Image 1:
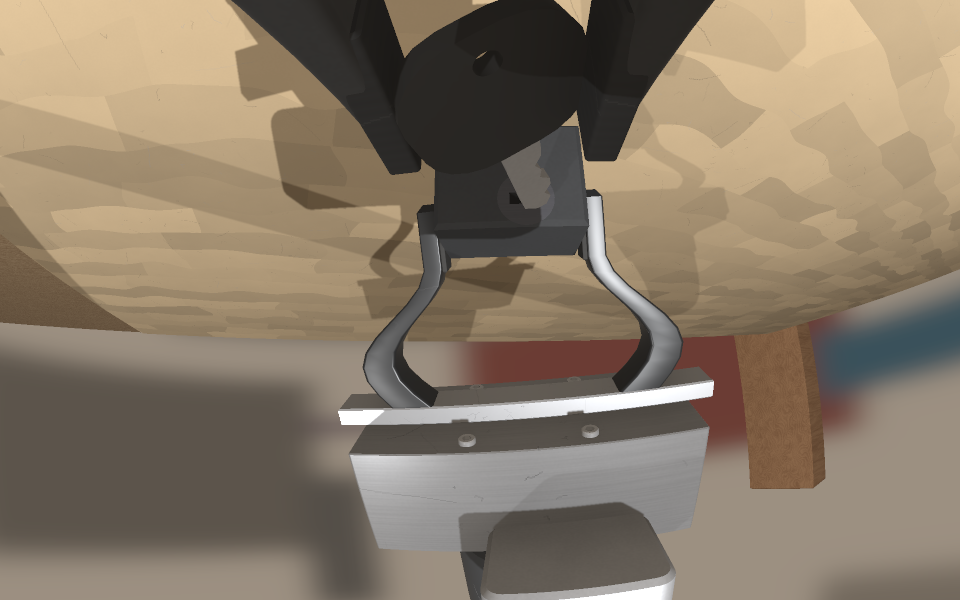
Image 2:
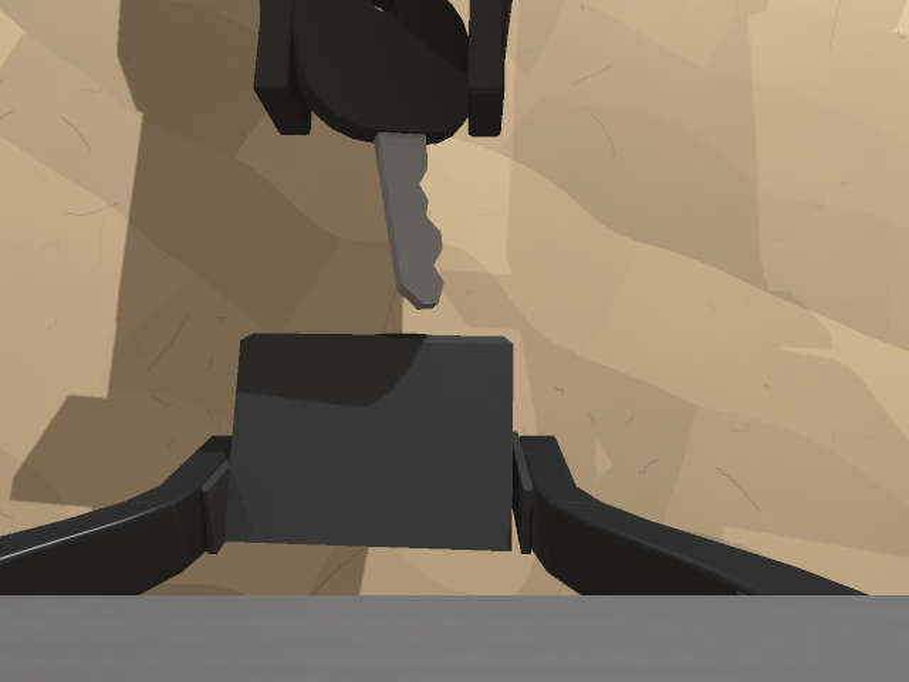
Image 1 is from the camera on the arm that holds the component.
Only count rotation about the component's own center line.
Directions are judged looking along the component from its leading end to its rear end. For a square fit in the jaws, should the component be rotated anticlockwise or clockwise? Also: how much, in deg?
24 degrees anticlockwise
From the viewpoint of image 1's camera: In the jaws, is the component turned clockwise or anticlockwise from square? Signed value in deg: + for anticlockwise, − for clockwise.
24
